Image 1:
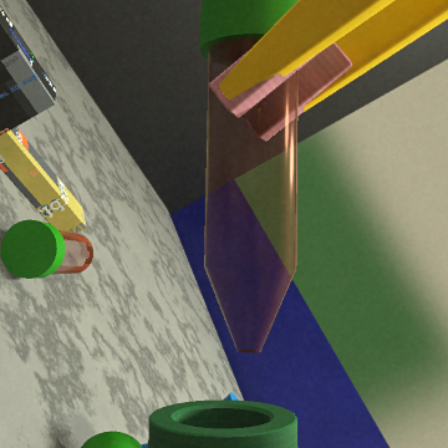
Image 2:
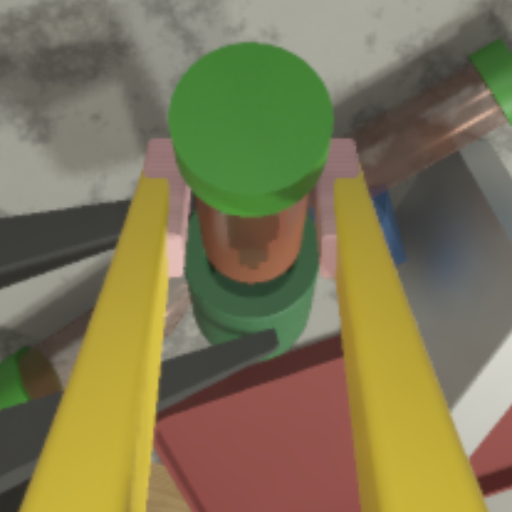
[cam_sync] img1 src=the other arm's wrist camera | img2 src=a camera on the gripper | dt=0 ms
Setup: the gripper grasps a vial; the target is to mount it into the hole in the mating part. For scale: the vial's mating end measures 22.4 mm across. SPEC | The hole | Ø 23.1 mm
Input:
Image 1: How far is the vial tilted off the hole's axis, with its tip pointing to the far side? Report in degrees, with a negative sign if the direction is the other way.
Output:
0

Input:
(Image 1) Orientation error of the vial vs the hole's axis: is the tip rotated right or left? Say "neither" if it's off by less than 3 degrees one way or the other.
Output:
neither

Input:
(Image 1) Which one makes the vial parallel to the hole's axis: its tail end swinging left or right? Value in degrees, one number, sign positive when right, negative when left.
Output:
-1

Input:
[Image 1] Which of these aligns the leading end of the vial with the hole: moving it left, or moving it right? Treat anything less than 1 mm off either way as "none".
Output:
Left
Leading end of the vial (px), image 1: [248, 351]
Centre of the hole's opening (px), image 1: [222, 415]
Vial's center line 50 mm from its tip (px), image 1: [251, 145]
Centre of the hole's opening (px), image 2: [251, 249]
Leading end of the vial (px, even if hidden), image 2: [251, 256]
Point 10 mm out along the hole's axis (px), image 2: [250, 236]
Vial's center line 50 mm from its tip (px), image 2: [251, 186]
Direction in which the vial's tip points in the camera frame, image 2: [0.03, 0.47, 0.88]
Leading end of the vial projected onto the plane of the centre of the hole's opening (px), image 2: [251, 274]
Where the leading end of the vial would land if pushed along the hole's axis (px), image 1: [249, 417]

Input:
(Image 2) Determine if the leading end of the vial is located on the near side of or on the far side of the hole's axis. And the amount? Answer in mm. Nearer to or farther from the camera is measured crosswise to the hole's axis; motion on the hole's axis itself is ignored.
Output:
Near side, 6.5 mm

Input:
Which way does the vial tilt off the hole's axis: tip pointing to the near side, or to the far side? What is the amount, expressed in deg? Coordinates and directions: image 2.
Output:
Far side, 1 degree
